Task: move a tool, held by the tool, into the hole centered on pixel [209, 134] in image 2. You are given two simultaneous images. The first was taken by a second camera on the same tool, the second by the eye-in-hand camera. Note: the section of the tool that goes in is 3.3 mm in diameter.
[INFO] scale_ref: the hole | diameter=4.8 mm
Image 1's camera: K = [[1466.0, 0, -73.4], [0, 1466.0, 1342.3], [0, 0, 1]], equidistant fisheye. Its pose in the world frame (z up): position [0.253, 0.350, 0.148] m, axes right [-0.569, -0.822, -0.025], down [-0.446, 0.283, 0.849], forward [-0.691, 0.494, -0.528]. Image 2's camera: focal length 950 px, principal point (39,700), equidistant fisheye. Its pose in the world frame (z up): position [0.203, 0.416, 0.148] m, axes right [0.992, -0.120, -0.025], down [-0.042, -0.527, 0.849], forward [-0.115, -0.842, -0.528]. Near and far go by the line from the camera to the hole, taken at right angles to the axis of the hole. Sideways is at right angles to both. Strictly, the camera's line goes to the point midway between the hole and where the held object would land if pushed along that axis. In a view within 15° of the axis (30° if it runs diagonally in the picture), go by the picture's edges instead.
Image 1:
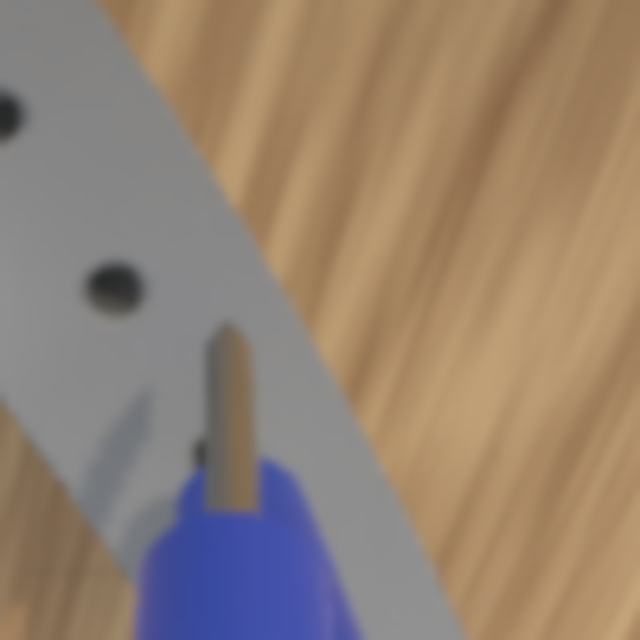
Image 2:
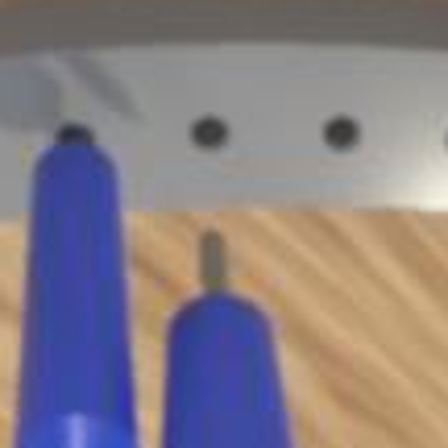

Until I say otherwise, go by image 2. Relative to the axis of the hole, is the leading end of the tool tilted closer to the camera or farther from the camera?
Farther
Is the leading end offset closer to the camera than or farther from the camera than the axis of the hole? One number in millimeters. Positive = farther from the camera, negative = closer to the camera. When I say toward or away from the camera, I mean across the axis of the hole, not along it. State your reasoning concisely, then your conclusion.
Image 2: leading end at (210,229), hole at (209,134)
Image 1: leading end at (227,321), hole at (115,293)
Let g be the gap along the axis, d the offset away from image 2's camera, and s the offset to the right in image 2
s ≈ -3.0 mm
In image 2 it looks 11.9 mm out along the axis: 0.42 g + 0.91 d + 0.02 s = 11.9
In image 1 it looks 3.8 mm out along the axis: 0.3 g - 0.45 d - 0.84 s = 3.8
Solving: g = 14.2 mm, d = 6.6 mm
So: 6.6
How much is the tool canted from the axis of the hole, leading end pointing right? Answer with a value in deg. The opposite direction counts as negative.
2
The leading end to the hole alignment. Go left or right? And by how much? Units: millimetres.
3.0 mm right
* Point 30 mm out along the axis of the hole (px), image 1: (152,425)
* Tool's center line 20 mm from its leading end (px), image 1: (231,462)
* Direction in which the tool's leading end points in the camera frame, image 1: [0.13, -0.92, 0.37]
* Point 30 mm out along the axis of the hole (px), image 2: (240,245)
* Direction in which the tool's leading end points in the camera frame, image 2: [0.12, -0.74, 0.66]
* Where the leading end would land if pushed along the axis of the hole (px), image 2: (199,179)
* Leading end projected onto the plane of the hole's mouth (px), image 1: (202,269)
